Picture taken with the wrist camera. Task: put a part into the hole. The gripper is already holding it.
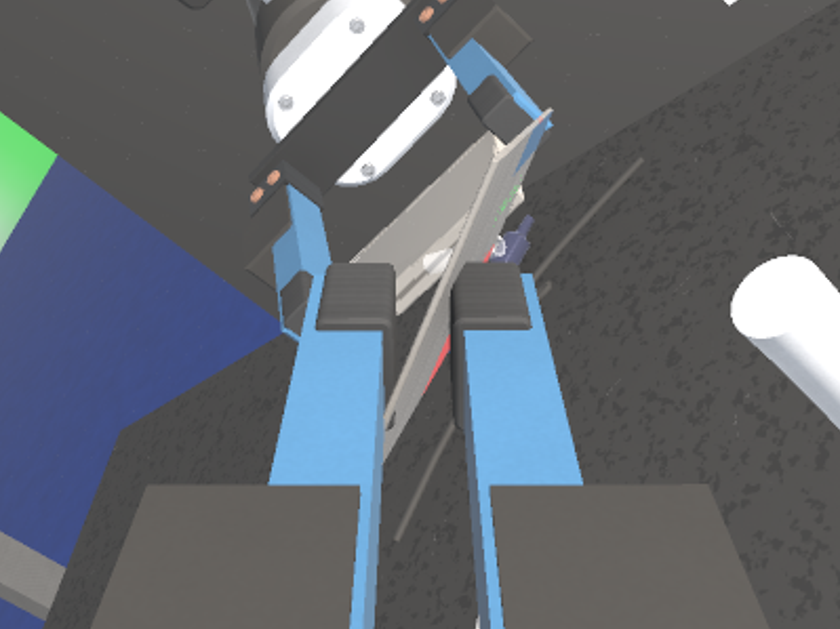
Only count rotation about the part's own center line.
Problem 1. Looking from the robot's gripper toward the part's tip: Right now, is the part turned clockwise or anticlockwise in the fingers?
Clockwise
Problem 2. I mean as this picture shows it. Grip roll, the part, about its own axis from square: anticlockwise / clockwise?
Clockwise
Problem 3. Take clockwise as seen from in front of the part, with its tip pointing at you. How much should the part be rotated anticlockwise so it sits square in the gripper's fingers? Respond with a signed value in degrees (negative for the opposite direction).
-23
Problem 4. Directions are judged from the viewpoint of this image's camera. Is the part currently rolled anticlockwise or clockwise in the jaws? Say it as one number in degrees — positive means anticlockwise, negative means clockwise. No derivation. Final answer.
-23
